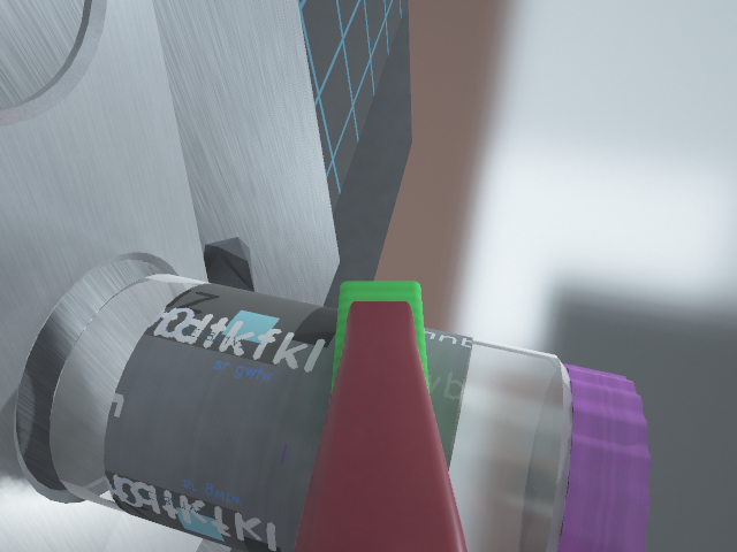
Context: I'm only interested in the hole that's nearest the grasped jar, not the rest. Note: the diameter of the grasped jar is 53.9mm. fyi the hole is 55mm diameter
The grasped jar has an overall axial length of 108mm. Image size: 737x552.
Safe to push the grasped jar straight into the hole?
No. Shift the grasped jar 1.1 mm toward the top of the picture and 2.1 mm to the near side. Then guide it straight in.
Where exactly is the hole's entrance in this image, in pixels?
[123, 373]
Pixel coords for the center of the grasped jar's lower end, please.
[137, 381]
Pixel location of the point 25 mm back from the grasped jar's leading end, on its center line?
[230, 405]
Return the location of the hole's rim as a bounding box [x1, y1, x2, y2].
[23, 261, 188, 493]
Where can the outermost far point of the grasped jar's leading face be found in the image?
[188, 392]
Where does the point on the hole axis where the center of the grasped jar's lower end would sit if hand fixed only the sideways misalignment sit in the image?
[134, 375]
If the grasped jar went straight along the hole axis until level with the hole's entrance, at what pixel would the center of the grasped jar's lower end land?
[126, 378]
